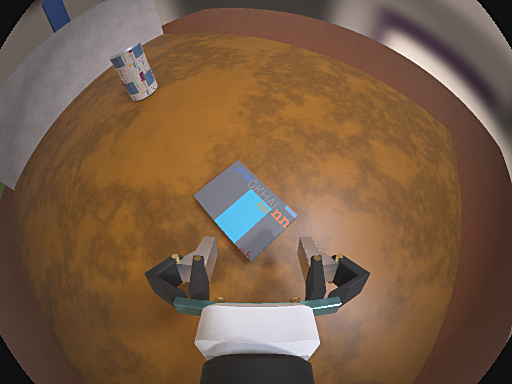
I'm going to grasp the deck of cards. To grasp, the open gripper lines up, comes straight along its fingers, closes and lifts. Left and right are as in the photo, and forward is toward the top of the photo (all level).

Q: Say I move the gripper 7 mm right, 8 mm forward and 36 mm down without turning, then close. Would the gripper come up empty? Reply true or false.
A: true
